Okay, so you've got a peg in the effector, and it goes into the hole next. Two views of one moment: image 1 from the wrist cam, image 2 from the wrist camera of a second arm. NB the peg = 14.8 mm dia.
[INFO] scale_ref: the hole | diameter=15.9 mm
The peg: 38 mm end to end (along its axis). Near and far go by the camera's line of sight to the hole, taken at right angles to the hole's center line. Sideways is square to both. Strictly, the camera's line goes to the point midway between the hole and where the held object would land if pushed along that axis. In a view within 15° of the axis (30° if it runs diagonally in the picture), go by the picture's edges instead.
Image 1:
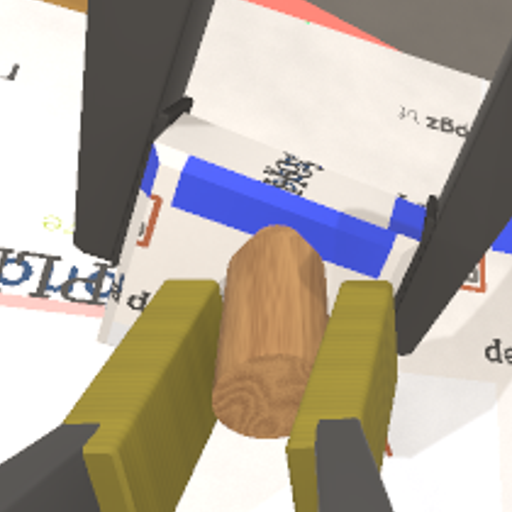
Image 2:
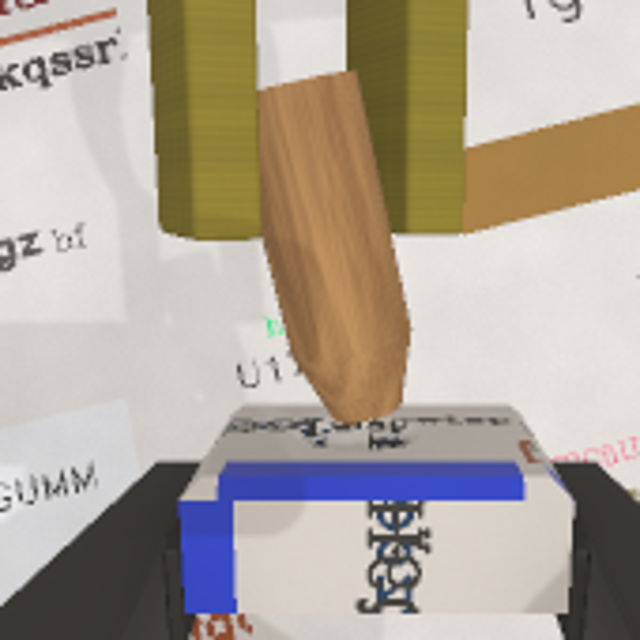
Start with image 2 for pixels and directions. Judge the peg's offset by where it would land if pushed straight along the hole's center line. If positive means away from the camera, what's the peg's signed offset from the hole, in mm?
-19 mm
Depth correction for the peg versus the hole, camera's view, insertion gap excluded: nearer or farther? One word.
farther
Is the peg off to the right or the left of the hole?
It's off to the right.
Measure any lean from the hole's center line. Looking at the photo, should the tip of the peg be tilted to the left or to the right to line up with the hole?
To the left.
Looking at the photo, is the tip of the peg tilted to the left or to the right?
To the right.
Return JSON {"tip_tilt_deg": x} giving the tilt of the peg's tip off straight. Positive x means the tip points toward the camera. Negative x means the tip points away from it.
{"tip_tilt_deg": -2}
